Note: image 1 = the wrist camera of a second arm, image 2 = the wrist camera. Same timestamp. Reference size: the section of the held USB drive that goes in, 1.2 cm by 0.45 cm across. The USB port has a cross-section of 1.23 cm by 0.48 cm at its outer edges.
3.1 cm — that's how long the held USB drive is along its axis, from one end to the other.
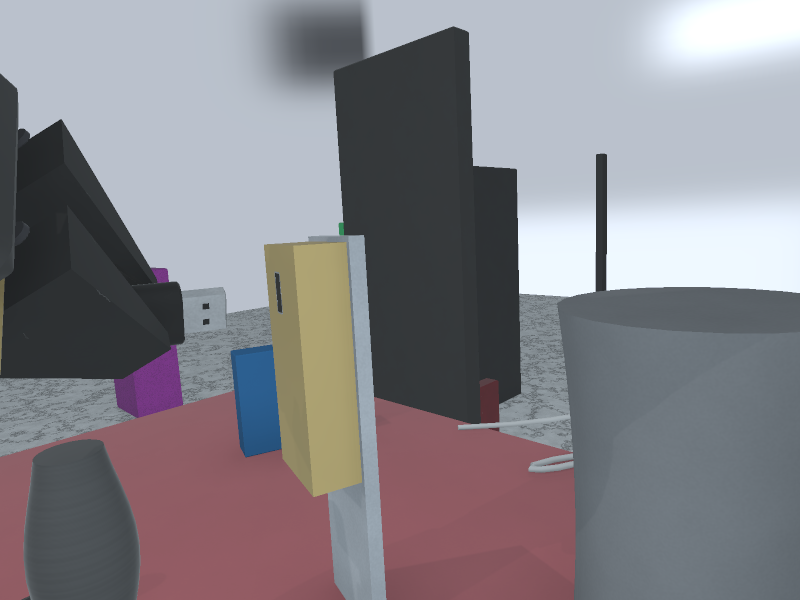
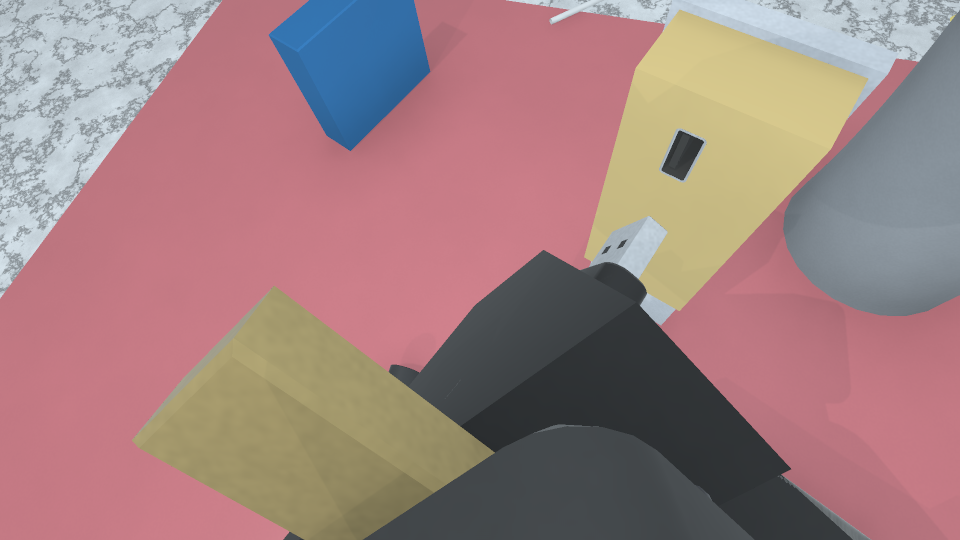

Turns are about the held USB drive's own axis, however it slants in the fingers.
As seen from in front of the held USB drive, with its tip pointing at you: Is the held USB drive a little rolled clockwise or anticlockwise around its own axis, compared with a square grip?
clockwise
